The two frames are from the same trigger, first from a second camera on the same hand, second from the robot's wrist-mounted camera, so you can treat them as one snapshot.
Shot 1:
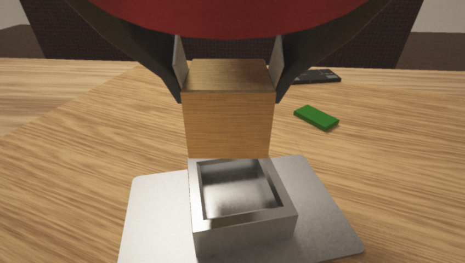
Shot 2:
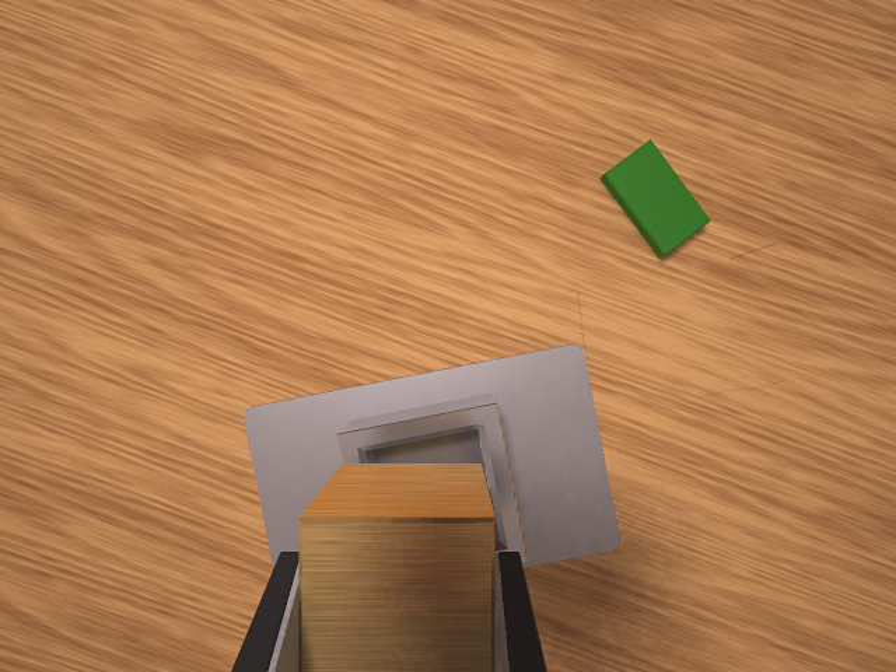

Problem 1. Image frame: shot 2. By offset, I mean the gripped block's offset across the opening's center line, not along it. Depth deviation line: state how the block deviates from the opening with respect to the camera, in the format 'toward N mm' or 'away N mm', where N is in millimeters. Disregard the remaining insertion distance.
toward 2 mm
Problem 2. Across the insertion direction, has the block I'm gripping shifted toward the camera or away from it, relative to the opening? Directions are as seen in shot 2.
It has shifted toward the camera.
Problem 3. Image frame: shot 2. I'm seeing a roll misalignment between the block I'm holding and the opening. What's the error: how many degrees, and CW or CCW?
11° CW
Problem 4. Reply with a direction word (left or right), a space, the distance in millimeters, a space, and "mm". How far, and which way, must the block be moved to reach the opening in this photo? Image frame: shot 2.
right 5 mm
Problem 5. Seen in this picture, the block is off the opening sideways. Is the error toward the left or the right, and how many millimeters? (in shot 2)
Toward the left, 5 mm
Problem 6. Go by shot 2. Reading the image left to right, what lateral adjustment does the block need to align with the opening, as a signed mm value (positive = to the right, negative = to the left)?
+5 mm
